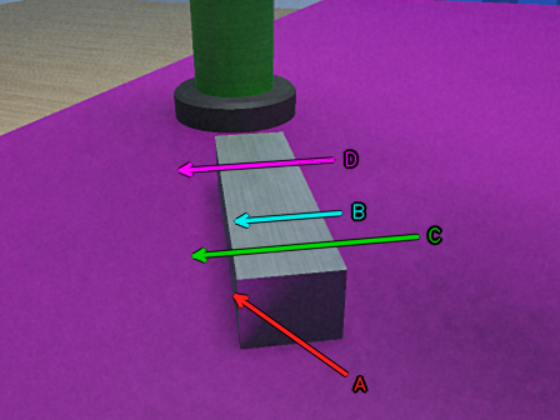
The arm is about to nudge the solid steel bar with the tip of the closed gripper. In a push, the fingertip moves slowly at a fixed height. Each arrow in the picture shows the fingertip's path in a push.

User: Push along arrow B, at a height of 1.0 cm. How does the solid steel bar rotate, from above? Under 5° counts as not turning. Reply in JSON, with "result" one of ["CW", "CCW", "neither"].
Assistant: {"result": "CCW"}
